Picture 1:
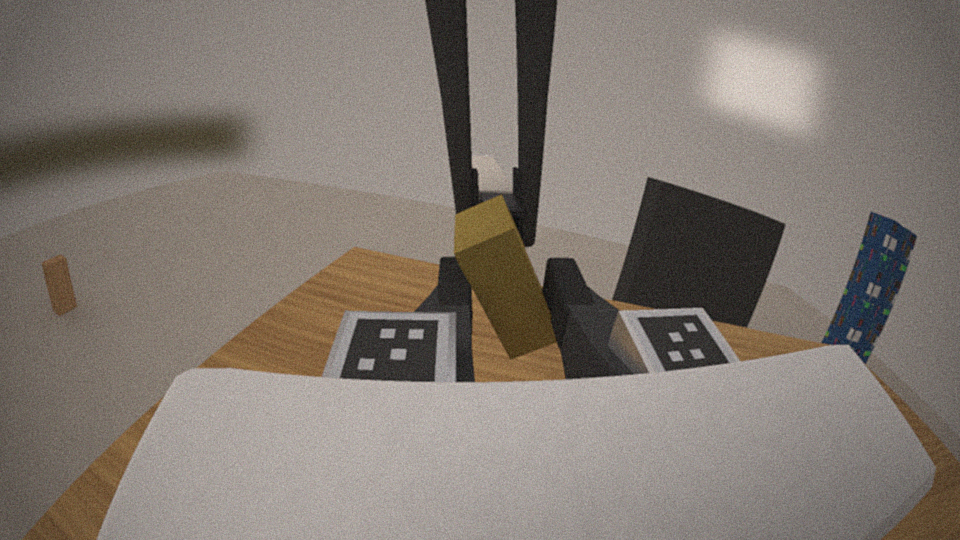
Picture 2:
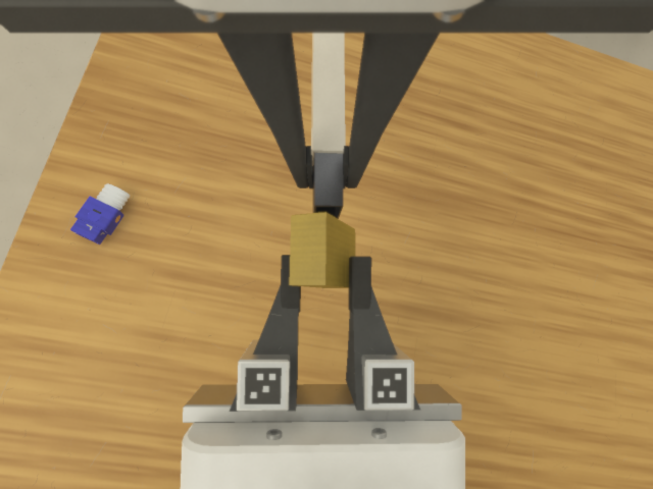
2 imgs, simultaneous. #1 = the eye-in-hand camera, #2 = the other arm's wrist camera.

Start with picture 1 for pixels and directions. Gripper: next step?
Roll the grasped piece 26 degrees clockwise, as seen from its back end. Shift the grasped piece 2.8 mm away from the camera. Then push it straight on.
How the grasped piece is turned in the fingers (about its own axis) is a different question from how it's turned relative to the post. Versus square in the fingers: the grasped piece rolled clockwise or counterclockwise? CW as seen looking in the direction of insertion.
counterclockwise
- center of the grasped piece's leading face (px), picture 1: x=501, y=253
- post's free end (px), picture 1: x=501, y=258
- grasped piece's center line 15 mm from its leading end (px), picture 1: x=507, y=278
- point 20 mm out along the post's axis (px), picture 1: x=509, y=289
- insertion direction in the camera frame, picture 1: [-0.06, -0.43, 0.90]
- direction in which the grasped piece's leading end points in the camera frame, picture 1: [-0.05, -0.46, 0.89]
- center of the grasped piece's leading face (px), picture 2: x=325, y=222
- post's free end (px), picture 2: x=326, y=215
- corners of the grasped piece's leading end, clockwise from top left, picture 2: x=291, y=214, x=326, y=211, x=355, y=228, x=325, y=230
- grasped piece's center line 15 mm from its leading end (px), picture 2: x=325, y=259
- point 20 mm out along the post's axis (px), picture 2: x=326, y=264
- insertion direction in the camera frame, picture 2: [0.00, -0.98, 0.18]
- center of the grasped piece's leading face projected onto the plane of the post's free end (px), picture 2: x=325, y=214
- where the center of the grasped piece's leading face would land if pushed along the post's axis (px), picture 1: x=500, y=249
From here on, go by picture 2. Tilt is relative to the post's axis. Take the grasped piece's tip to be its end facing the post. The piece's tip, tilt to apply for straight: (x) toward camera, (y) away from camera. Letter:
y
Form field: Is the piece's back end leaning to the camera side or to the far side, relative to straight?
The back end leans 2° to the far side.
